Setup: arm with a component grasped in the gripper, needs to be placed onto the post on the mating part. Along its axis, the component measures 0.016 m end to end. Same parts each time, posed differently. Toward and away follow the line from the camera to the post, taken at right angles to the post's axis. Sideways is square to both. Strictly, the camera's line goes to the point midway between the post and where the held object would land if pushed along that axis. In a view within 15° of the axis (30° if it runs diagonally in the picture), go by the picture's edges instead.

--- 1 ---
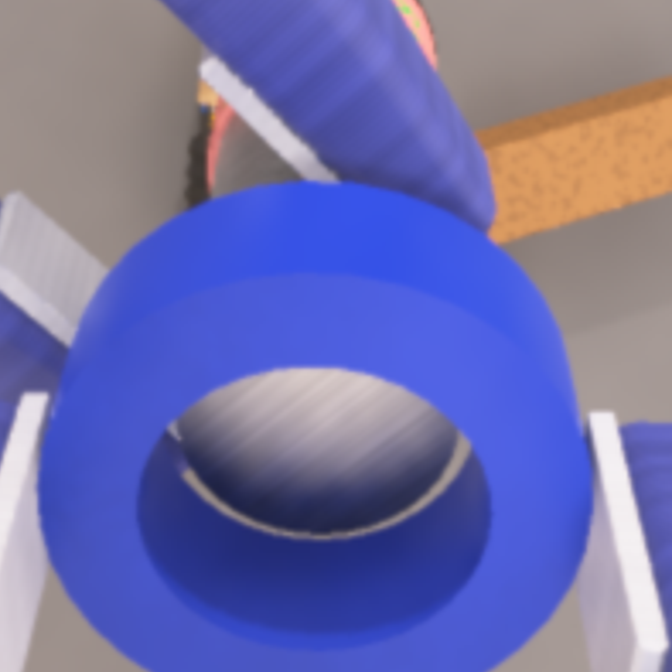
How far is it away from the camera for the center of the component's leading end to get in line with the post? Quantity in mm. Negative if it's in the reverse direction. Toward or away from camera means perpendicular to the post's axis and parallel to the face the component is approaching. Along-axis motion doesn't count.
1

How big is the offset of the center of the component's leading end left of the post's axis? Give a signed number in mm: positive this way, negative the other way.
0
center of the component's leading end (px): (317, 411)

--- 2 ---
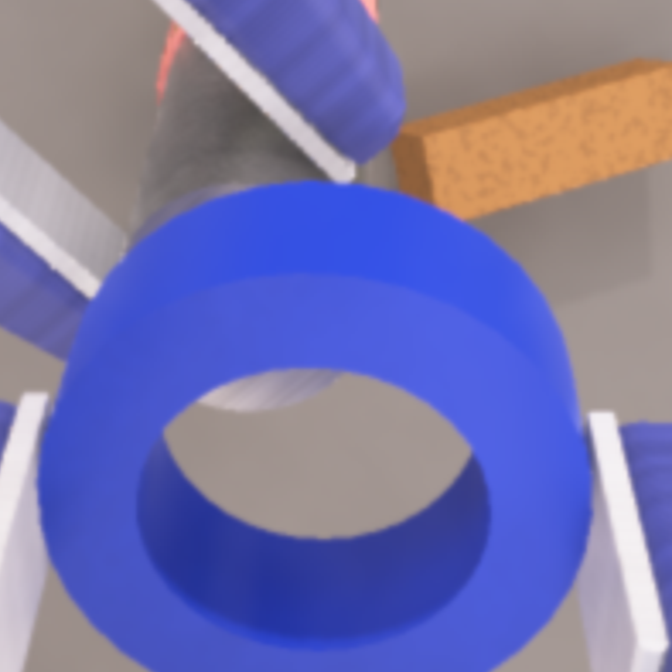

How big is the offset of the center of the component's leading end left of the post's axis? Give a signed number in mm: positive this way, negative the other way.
-8
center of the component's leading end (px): (319, 411)

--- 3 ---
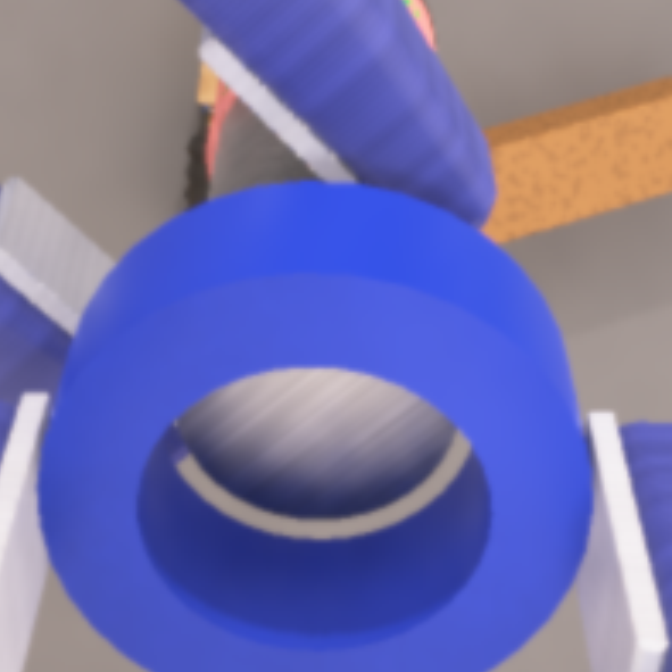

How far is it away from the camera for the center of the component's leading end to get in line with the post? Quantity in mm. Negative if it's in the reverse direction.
0

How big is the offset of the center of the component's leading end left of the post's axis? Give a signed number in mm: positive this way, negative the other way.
0
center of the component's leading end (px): (317, 411)

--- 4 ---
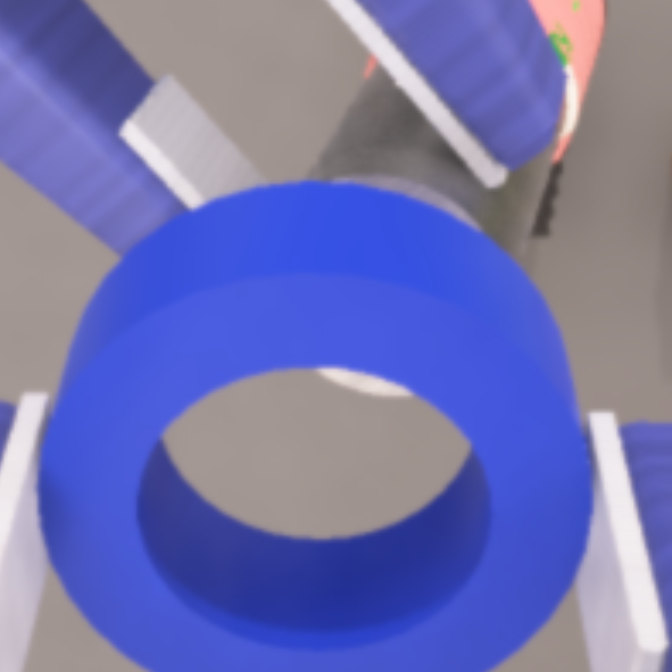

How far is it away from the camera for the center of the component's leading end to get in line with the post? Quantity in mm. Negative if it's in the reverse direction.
2
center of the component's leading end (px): (317, 411)

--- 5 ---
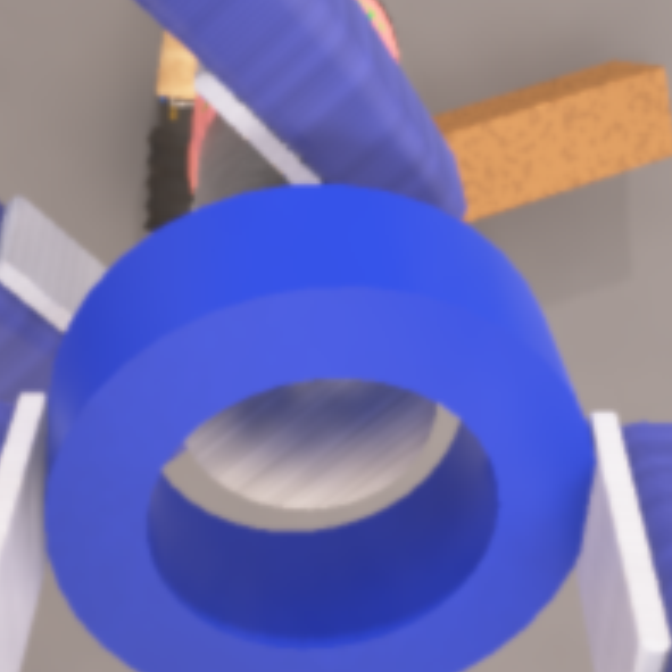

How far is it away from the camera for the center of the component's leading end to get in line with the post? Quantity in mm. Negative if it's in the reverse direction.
8

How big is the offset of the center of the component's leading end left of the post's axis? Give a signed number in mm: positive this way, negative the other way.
0
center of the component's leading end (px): (304, 408)

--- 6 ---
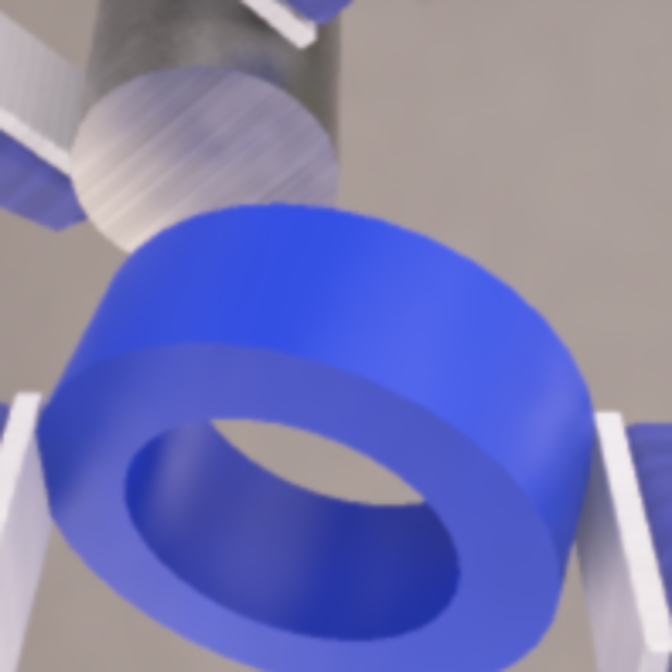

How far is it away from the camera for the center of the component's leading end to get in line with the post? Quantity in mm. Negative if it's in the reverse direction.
-4

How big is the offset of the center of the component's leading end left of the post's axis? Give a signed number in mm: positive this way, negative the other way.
-14
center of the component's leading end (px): (341, 399)

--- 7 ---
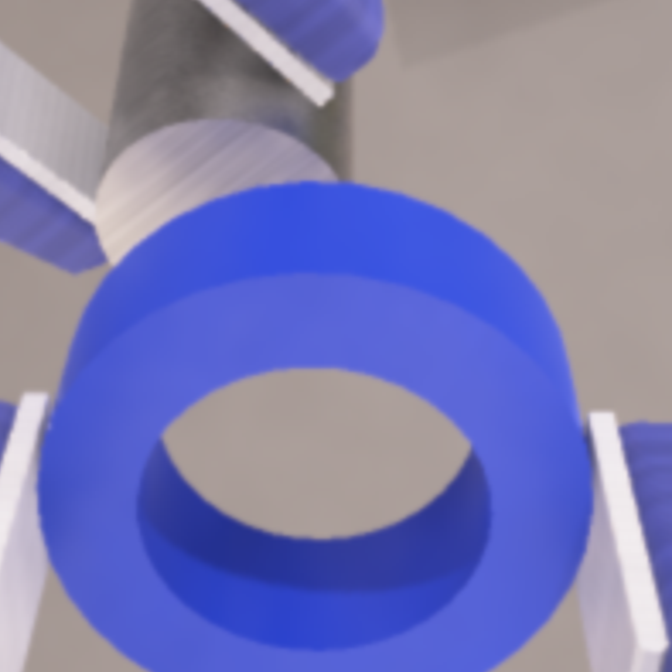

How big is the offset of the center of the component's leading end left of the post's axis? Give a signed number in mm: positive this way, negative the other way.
-10
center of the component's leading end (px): (317, 411)

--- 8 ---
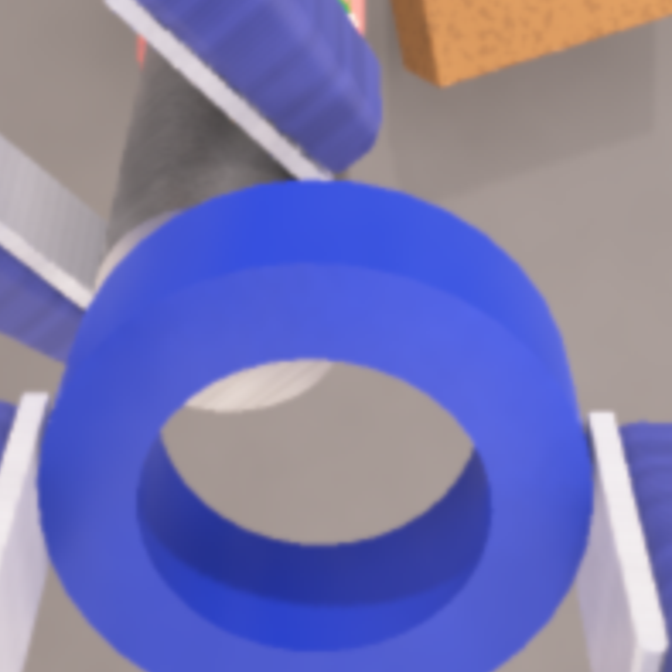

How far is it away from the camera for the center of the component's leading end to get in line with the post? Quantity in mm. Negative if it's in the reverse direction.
4

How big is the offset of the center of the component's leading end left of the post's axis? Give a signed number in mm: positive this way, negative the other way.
-10
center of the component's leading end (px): (318, 413)
